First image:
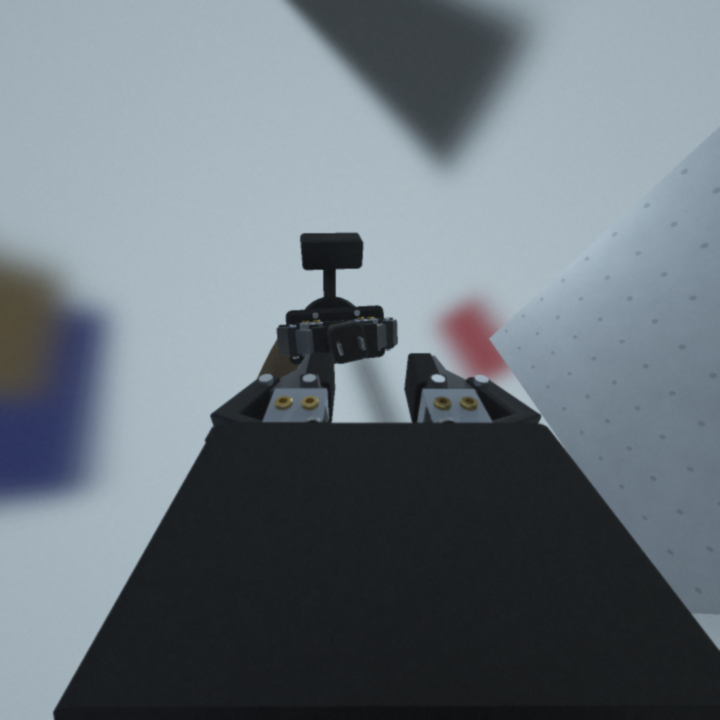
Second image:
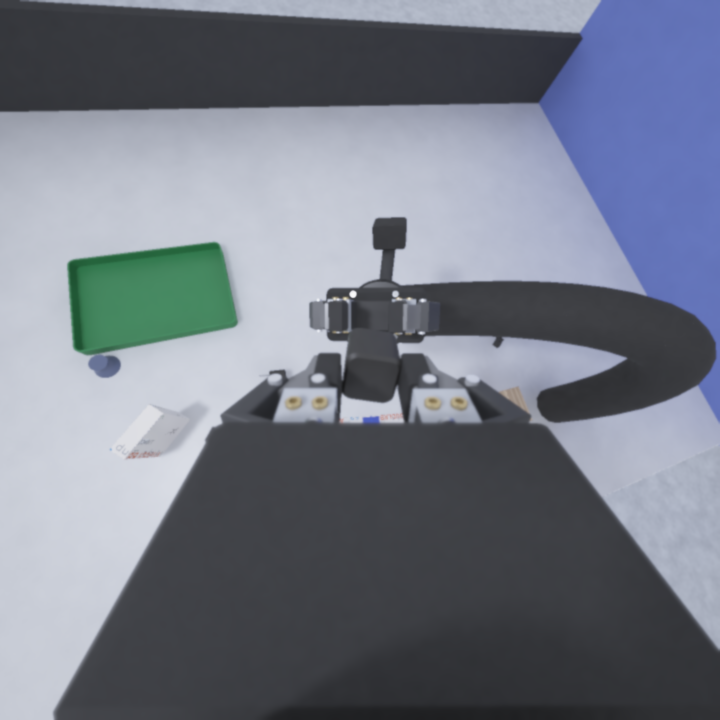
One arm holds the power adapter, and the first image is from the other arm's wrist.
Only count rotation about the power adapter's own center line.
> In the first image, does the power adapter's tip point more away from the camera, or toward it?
toward

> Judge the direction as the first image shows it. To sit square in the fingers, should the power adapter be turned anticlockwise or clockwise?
clockwise
